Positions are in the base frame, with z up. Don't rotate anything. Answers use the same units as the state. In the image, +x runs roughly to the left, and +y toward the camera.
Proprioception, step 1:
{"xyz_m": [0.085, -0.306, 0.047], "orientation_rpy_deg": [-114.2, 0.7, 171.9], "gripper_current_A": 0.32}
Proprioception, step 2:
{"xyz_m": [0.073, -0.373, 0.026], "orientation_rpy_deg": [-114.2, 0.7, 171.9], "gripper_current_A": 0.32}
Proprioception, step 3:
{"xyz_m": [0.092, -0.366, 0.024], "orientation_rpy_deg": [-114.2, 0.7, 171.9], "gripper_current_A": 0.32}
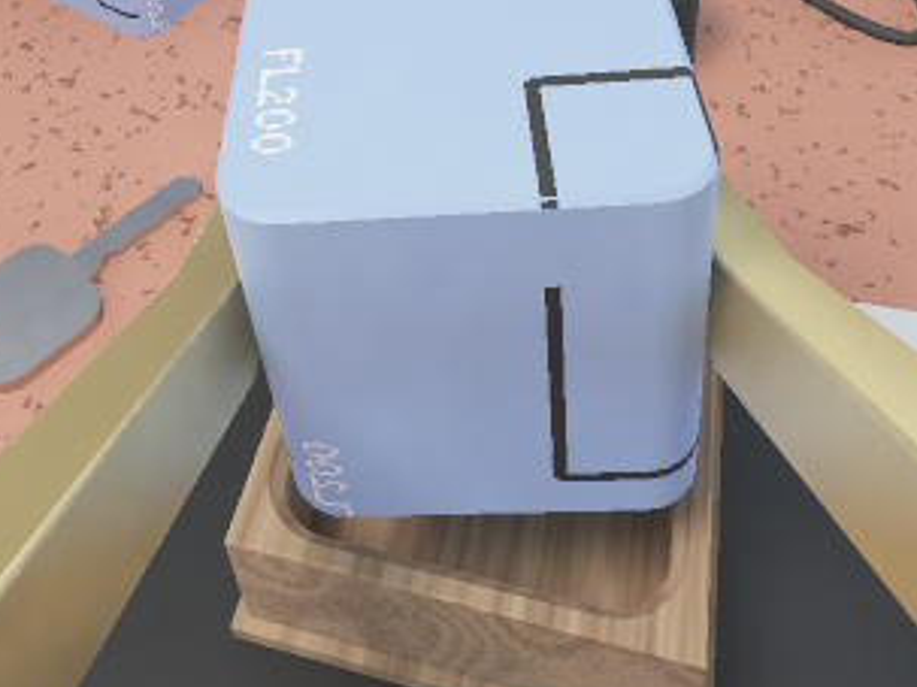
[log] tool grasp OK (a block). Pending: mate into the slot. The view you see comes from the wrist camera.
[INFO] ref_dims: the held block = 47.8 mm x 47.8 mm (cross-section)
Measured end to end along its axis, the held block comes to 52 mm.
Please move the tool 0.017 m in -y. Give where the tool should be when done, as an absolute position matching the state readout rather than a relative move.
[0.092, -0.383, 0.024]
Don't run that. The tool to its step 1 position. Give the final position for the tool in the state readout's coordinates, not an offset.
[0.085, -0.306, 0.047]
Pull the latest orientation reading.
[-114.2, 0.7, 171.9]
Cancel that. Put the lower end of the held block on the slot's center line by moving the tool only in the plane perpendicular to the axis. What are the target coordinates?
[0.091, -0.365, 0.024]
